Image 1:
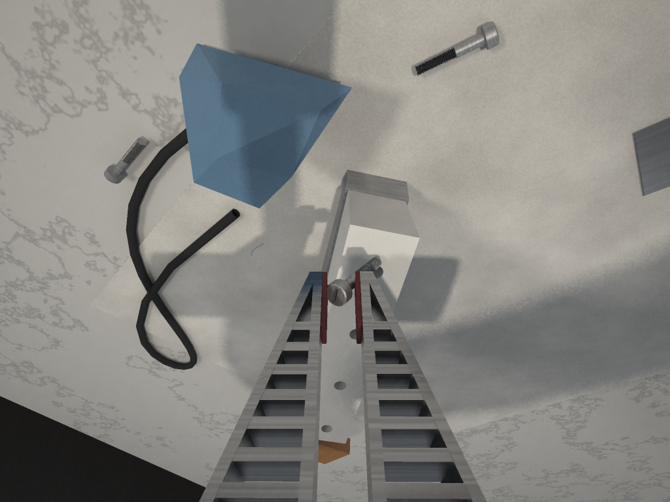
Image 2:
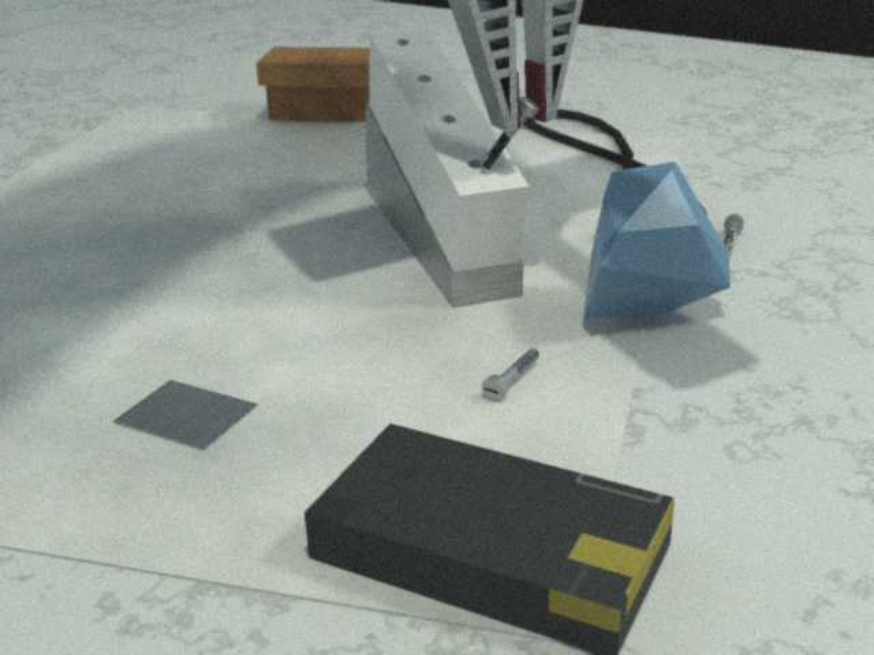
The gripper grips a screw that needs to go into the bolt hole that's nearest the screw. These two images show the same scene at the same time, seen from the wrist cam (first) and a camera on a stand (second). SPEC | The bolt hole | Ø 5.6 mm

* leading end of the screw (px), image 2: [484, 167]
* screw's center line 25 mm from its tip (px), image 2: [527, 107]
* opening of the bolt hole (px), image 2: [475, 164]
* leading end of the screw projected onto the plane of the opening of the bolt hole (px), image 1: [376, 258]
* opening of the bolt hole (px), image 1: [375, 272]
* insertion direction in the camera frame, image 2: [-0.05, 0.74, 0.67]
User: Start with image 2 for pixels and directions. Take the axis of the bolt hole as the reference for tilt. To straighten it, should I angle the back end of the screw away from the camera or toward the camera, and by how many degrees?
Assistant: Toward the camera, 16 degrees
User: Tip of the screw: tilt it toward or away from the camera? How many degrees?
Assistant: Away, 16°
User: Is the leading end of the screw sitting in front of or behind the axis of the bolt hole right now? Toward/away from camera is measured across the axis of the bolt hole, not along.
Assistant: in front
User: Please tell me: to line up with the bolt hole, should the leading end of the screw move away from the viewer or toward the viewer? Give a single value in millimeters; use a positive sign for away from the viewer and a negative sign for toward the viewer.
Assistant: 4.8
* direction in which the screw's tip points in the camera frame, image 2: [-0.54, 0.74, 0.40]
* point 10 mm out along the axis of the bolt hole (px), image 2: [478, 139]
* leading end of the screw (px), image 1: [377, 261]
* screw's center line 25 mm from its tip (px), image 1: [338, 292]
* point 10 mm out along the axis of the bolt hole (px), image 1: [378, 288]
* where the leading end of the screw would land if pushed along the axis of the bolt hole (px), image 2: [484, 172]
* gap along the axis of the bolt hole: 2.2 mm
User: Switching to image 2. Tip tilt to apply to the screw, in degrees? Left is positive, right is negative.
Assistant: -29°
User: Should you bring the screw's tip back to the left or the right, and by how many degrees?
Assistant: The right, 29°
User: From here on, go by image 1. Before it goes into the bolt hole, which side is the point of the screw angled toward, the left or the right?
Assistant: It's angled toward the right.
